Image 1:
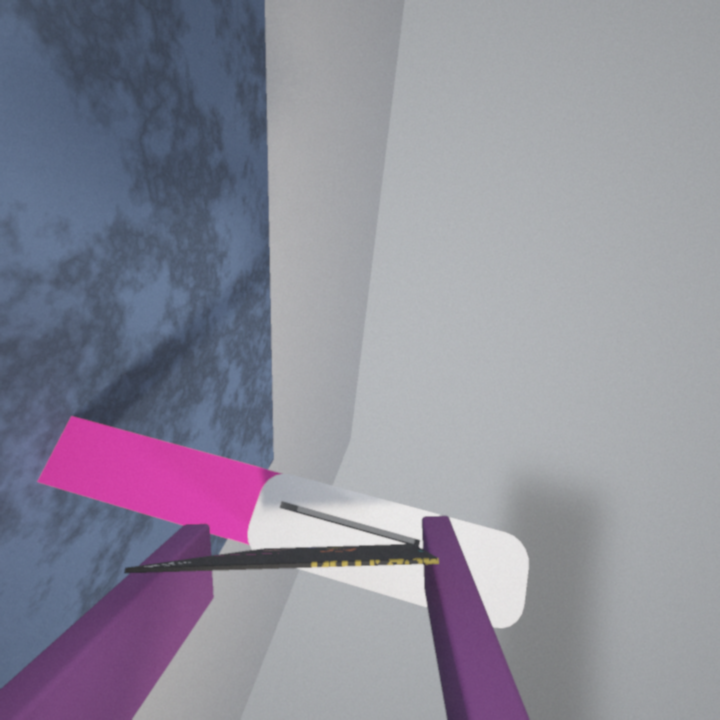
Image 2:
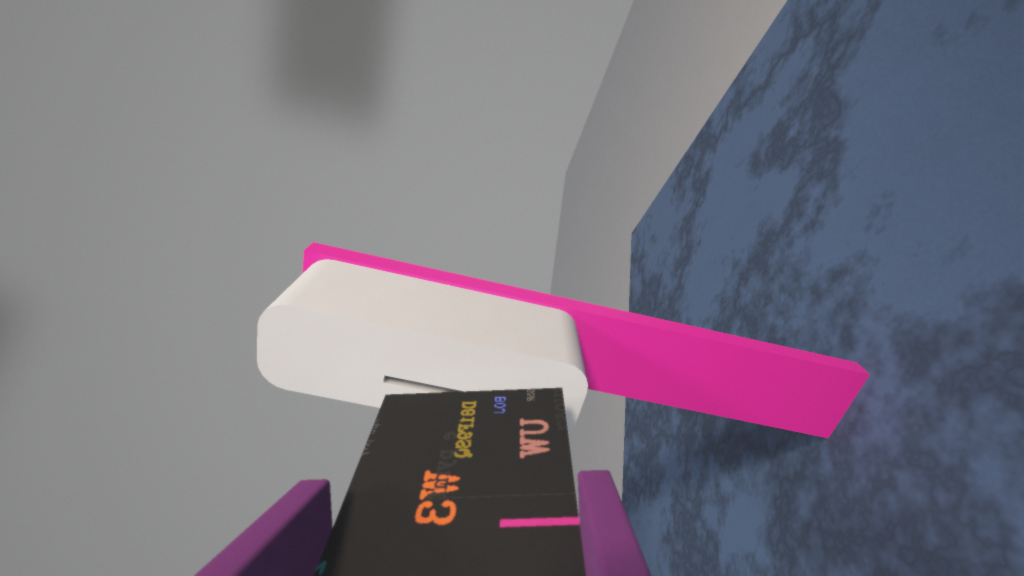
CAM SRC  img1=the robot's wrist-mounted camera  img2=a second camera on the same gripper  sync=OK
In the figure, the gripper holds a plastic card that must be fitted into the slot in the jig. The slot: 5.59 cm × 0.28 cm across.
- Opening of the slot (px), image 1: (348, 523)
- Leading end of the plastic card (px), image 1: (338, 547)
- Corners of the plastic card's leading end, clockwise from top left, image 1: (267, 548), (409, 543), (409, 546), (267, 550)
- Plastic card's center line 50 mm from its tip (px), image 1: (314, 554)
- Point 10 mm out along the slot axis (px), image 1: (346, 523)
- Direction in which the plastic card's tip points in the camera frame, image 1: [0.04, 0.37, 0.93]
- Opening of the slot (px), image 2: (468, 395)
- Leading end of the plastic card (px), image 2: (473, 391)
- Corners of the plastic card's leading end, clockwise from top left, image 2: (390, 393), (557, 387), (557, 389), (390, 396)
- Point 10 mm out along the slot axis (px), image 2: (465, 415)
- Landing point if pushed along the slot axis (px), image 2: (476, 375)
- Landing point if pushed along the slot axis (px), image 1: (340, 546)
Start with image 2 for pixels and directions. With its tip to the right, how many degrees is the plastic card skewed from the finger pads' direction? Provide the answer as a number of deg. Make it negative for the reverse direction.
-0.1
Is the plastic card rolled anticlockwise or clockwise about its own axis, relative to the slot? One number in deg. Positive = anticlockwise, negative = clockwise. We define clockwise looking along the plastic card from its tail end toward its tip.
16.4
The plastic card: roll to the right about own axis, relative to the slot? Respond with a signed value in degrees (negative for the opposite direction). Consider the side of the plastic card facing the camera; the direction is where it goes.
-16.4
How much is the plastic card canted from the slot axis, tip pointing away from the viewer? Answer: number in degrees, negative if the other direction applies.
-0.4
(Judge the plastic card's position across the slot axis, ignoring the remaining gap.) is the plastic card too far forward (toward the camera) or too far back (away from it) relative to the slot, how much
too far forward, 8.4 mm
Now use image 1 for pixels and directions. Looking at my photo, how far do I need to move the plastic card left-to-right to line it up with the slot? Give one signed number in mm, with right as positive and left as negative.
+2.9 mm
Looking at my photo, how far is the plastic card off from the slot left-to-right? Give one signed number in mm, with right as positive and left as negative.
-2.9 mm
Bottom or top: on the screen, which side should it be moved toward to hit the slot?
top
